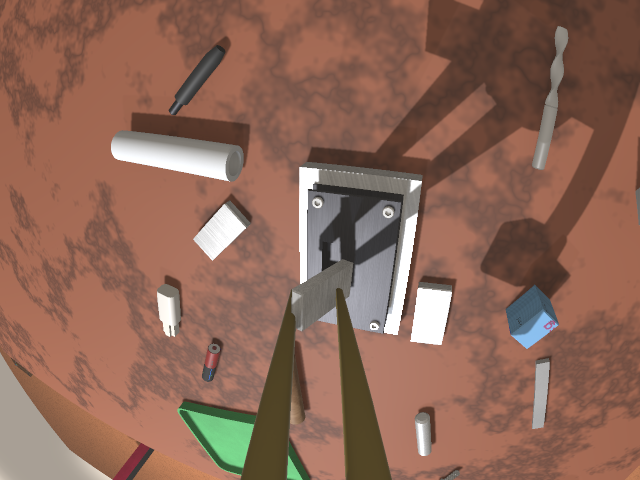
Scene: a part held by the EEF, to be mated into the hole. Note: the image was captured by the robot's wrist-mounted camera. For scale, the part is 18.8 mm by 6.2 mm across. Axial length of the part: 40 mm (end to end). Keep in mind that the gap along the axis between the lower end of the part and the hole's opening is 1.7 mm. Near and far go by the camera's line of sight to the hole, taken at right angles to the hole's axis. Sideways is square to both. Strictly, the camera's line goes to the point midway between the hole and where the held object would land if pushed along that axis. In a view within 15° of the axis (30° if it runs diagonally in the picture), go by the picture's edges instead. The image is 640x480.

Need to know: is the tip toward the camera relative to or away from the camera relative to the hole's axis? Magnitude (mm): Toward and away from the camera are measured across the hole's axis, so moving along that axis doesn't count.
away, 2.8 mm
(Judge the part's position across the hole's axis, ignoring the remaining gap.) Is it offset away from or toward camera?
Away
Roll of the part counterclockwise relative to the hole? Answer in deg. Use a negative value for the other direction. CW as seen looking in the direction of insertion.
0.0
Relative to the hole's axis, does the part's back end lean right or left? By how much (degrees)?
left, 19.3 degrees
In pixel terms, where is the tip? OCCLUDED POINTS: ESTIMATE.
(346, 277)
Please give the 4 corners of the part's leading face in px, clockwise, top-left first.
(344, 260), (352, 263), (349, 294), (341, 290)
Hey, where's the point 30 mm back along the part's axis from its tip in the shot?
(310, 302)
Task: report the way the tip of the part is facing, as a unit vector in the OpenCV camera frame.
[0.59, -0.26, 0.76]
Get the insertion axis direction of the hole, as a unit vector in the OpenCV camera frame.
[0.31, -0.41, 0.86]
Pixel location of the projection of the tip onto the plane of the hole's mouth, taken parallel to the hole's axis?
(347, 275)
